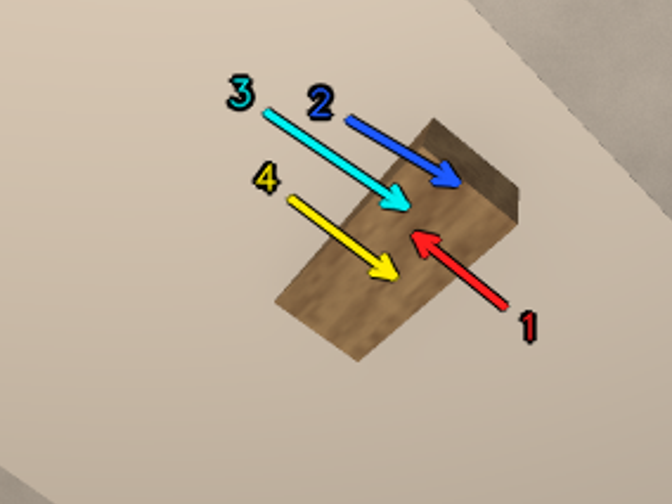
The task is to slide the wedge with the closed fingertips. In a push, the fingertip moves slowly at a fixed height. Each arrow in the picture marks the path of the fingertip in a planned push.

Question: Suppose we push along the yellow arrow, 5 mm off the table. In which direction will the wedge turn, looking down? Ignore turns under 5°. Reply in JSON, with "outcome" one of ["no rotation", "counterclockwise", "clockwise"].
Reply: {"outcome": "counterclockwise"}
